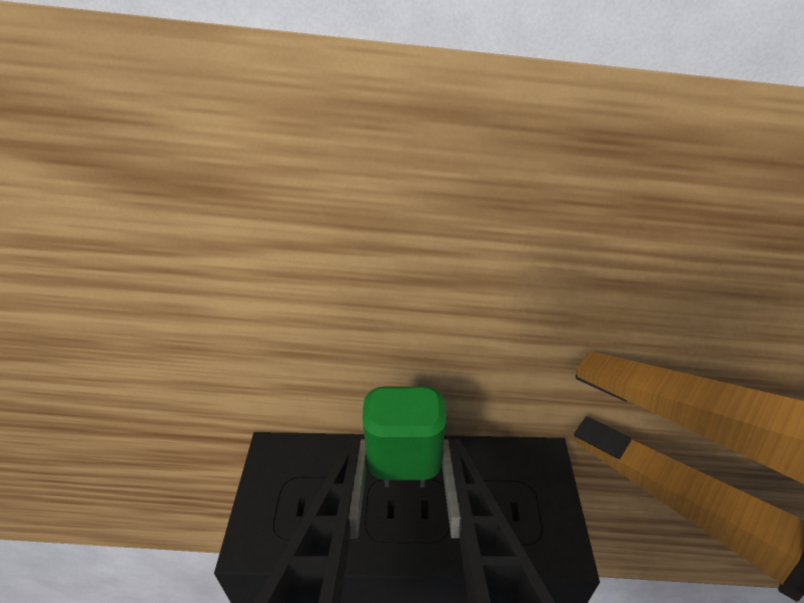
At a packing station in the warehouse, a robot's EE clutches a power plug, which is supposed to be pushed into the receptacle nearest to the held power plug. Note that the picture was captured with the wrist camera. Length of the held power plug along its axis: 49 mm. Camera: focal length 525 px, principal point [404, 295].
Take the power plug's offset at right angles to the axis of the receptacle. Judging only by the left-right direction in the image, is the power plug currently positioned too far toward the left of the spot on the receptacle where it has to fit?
Yes

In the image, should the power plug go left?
No

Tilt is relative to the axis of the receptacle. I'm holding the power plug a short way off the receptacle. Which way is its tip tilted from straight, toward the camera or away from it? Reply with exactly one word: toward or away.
away

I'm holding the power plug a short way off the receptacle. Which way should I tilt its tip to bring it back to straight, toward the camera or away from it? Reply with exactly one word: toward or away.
toward

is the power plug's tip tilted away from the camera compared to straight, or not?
yes

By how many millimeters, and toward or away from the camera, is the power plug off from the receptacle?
4 mm away from the camera.

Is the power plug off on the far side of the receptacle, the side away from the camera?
Yes
